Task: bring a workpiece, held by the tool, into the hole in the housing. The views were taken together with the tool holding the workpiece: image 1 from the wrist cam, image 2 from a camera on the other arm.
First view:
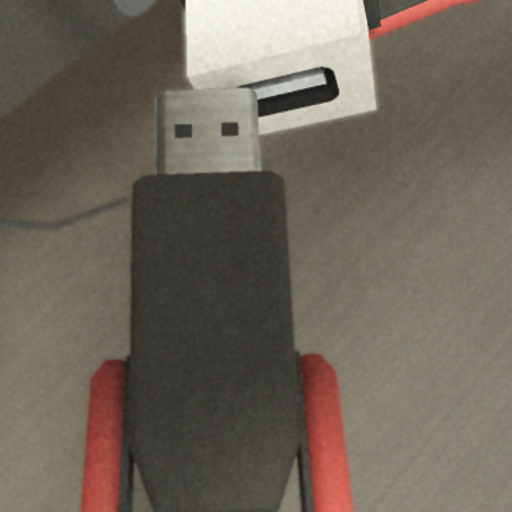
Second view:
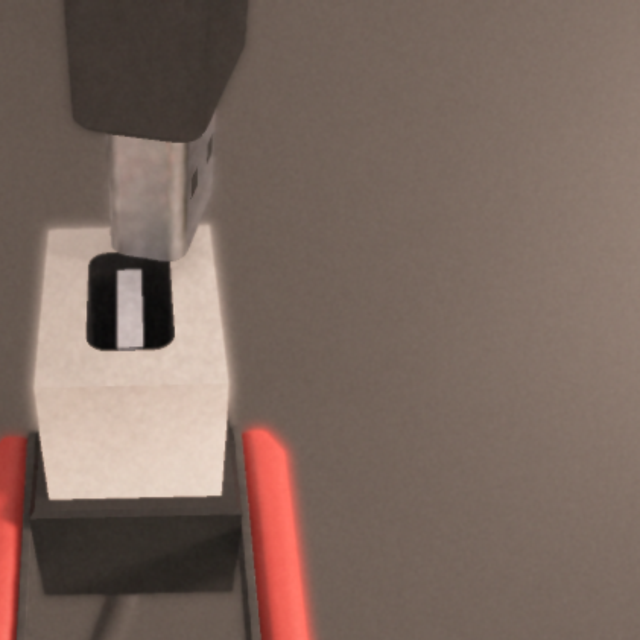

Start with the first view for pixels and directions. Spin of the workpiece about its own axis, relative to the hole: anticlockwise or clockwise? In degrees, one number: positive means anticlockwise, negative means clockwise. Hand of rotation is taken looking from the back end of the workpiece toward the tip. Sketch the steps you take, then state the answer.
Across its tip, its midline runs from (156, 106) to (256, 103)
Matched to the hole, that would run from (159, 115) to (254, 93)
So it's rolled about 17° clockwise
=> -17
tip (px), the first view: (206, 104)
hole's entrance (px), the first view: (285, 93)
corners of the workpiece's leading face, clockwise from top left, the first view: (153, 89), (257, 85), (255, 119), (158, 122)
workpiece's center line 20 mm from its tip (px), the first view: (210, 270)
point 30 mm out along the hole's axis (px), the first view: (301, 351)
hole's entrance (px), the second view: (129, 298)
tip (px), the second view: (163, 218)
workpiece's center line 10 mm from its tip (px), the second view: (163, 100)
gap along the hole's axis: 1.2 mm
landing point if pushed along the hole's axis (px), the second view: (163, 231)
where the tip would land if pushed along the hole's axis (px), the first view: (206, 96)
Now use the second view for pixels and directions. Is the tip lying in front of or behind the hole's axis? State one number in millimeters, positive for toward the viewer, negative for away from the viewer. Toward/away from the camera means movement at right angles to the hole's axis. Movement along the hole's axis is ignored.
-8.4
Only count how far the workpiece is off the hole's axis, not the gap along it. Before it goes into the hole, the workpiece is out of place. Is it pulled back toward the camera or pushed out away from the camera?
Pushed out
